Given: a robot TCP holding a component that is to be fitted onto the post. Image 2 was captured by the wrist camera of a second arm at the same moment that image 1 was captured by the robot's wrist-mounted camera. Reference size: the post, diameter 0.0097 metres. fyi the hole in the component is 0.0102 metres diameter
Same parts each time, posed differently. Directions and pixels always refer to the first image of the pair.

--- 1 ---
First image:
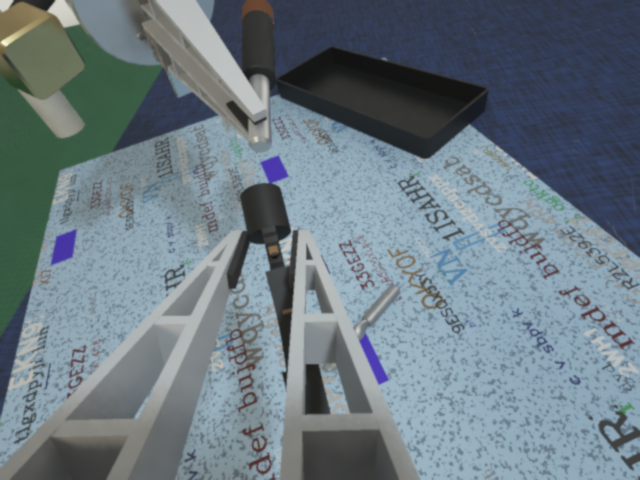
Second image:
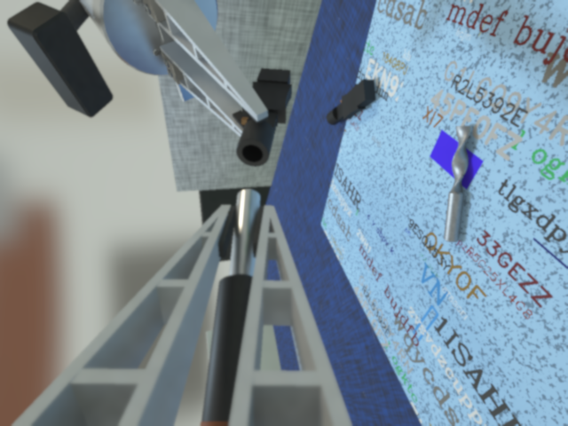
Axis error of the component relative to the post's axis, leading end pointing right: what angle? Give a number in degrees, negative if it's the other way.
-10
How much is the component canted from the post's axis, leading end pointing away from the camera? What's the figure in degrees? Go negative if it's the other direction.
-5
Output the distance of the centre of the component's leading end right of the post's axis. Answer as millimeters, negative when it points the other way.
-0.2

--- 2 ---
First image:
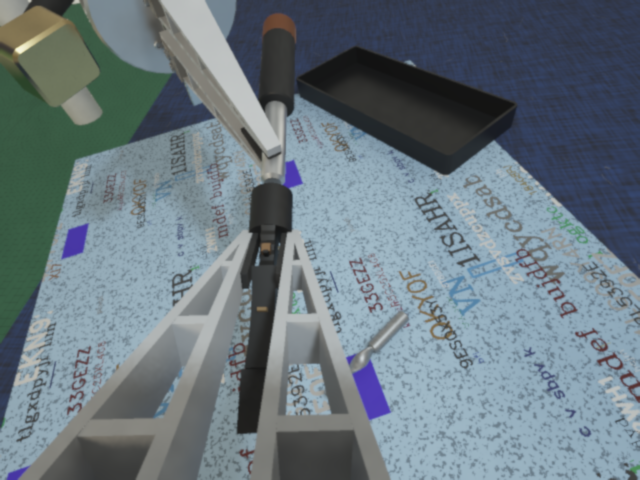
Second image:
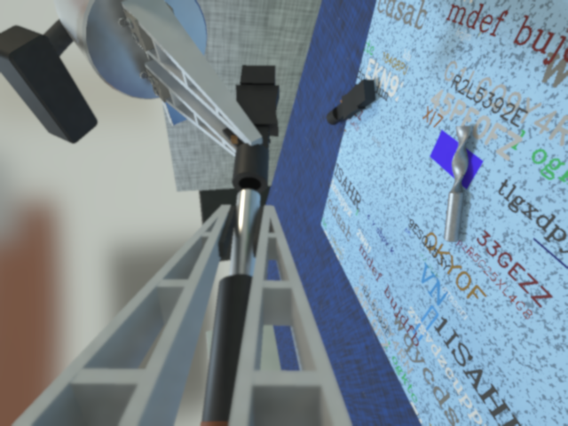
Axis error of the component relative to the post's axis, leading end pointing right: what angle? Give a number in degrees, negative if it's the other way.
0
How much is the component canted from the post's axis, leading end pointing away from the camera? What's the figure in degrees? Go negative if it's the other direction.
0
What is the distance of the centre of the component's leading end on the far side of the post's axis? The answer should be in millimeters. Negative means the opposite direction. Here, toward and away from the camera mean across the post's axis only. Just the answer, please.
0.0
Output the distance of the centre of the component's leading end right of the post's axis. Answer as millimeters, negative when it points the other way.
0.0

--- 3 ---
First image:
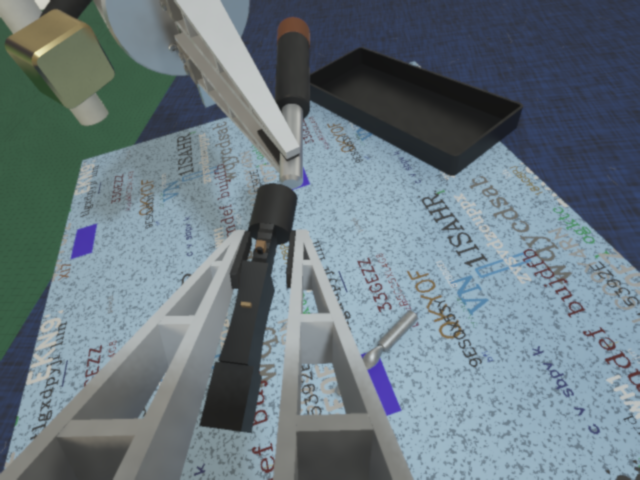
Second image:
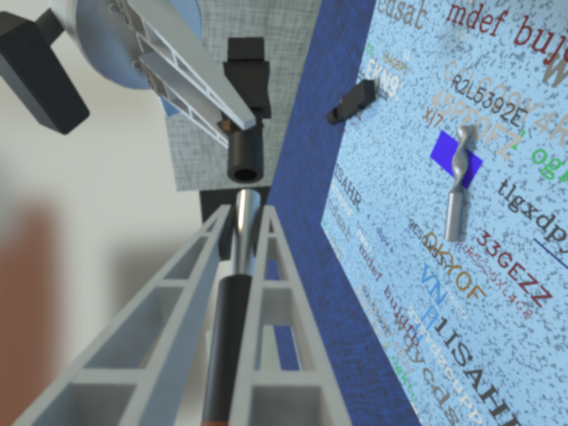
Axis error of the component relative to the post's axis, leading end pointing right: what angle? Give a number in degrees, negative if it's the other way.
8
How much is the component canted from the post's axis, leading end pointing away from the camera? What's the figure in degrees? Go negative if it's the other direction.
2
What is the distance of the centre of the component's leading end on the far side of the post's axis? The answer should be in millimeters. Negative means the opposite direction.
-1.1
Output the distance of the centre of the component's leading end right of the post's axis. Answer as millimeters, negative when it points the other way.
-5.1

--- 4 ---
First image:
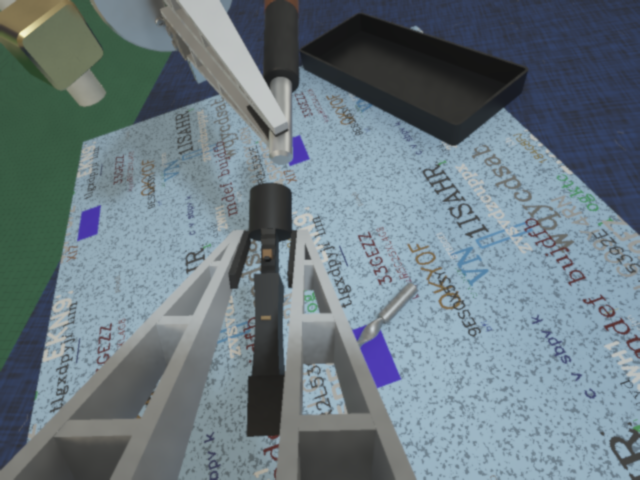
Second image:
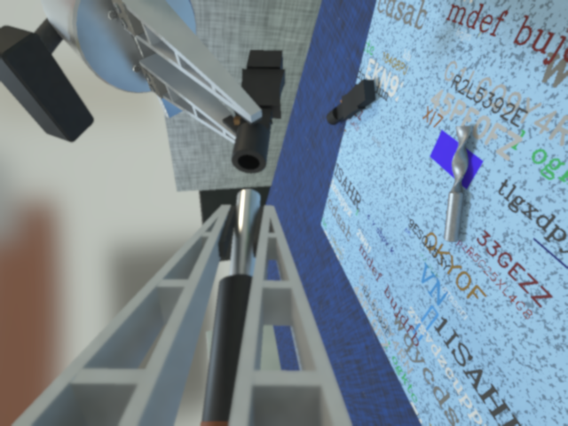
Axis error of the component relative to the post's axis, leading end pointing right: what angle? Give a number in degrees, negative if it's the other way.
-1
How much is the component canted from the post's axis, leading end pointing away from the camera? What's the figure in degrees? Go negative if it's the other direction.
-4
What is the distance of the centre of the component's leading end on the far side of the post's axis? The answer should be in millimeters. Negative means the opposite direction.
-0.4
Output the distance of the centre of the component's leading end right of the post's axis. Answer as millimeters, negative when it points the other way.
-3.8

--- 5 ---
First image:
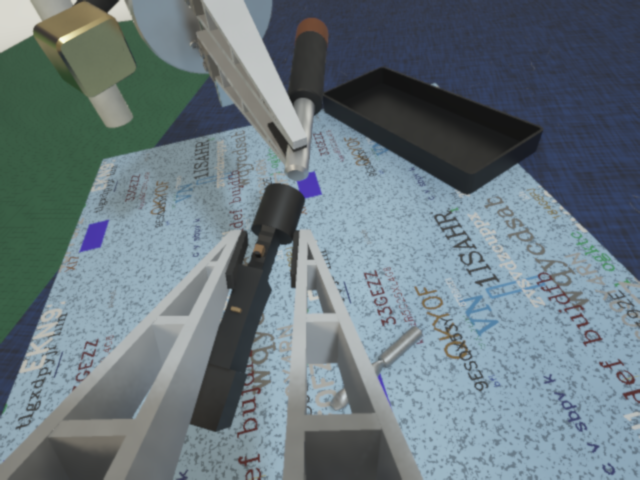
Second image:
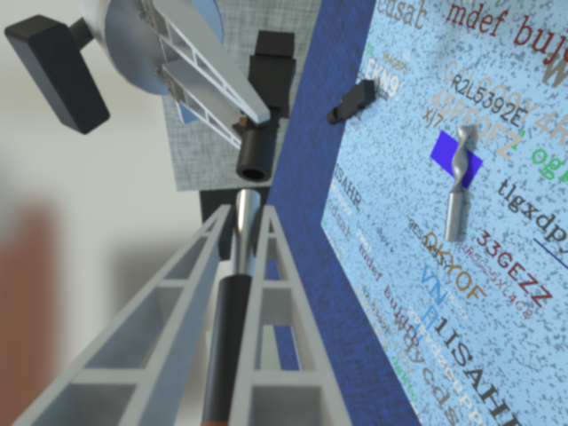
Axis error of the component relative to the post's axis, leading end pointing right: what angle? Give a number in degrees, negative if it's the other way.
10
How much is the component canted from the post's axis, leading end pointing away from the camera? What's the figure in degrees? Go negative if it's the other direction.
-8
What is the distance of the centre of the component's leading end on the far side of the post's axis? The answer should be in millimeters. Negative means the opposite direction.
2.0
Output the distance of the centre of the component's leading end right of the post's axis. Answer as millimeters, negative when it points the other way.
-3.0
